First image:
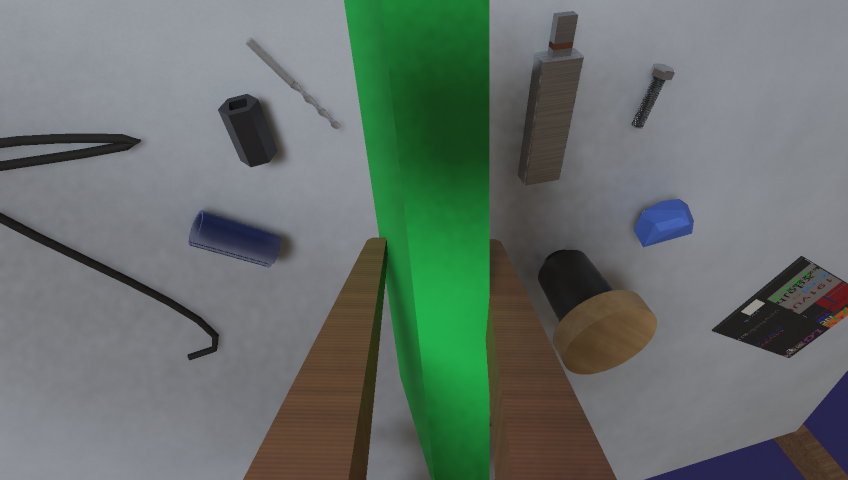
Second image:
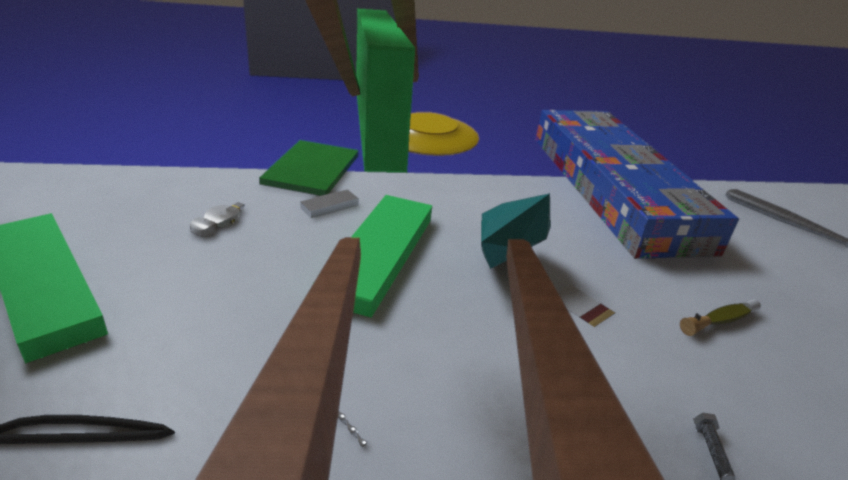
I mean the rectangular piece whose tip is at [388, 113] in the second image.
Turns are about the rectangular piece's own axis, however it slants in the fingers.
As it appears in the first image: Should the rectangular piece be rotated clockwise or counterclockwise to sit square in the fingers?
Clockwise
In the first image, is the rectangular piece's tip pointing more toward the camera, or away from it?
Away
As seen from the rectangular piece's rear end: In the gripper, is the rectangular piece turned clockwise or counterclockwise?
Counterclockwise
